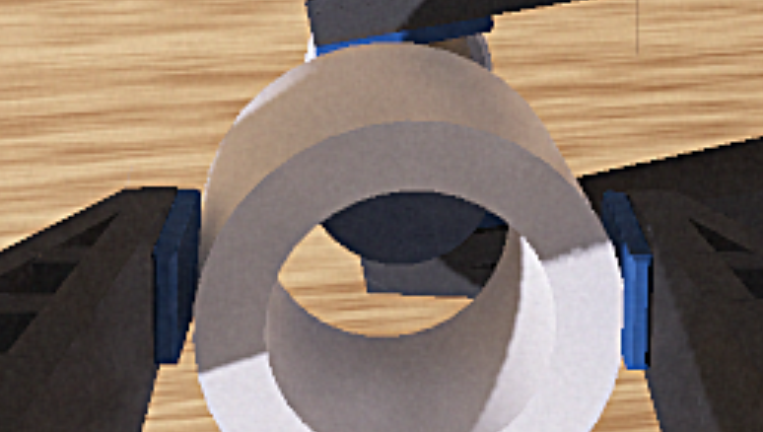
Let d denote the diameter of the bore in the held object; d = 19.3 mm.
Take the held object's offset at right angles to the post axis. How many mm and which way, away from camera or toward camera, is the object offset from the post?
3.4 mm away from the camera.

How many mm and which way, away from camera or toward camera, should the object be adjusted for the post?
3.4 mm toward the camera.

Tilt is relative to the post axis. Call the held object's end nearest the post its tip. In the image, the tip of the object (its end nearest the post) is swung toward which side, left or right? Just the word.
left

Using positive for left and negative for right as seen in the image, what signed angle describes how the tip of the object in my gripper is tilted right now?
5°

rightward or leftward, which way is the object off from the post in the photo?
leftward

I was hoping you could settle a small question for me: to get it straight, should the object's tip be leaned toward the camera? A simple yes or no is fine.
No

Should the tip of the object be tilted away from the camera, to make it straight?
Yes
